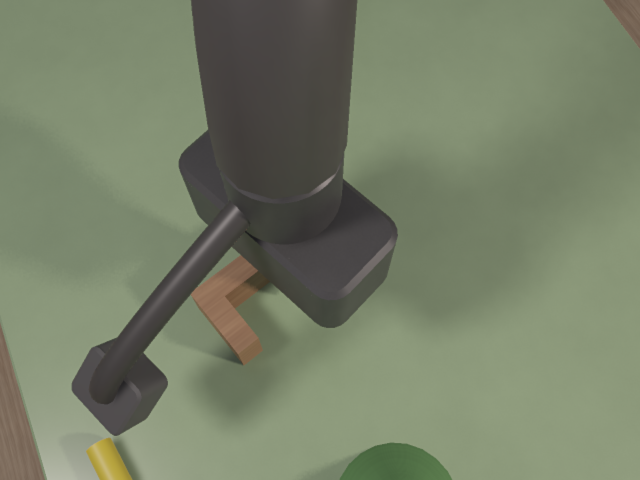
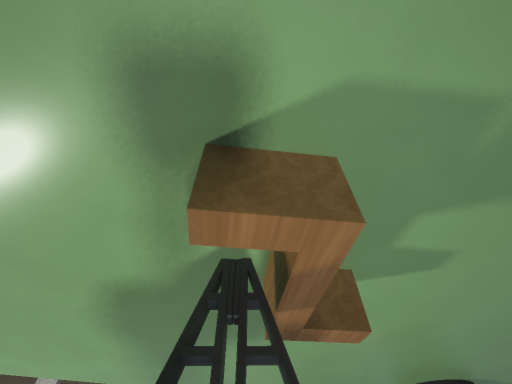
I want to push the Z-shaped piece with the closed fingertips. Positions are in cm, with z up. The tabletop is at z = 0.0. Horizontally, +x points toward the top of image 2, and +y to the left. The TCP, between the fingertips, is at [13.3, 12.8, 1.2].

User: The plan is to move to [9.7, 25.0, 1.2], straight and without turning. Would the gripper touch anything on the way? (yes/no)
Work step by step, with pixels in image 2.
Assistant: Path of the gripper's tip: [236, 263] to [26, 299]
Height above the table: 1.2 cm to 1.2 cm
Nothing is in the way.
Answer: no
